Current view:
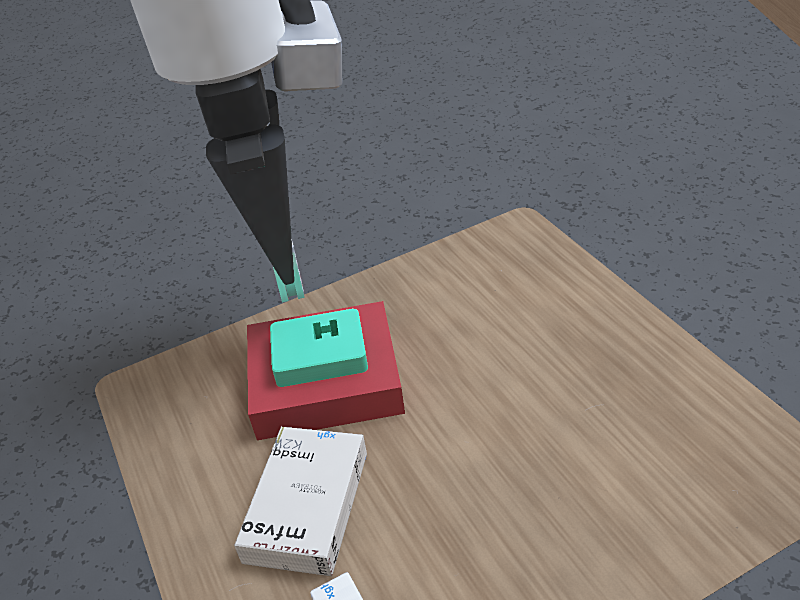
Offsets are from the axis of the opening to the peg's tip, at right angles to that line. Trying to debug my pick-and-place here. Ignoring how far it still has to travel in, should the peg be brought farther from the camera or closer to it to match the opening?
Closer

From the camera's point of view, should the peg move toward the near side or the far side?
Toward the near side.

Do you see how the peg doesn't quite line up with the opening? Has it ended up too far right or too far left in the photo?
It's ended up too far left.
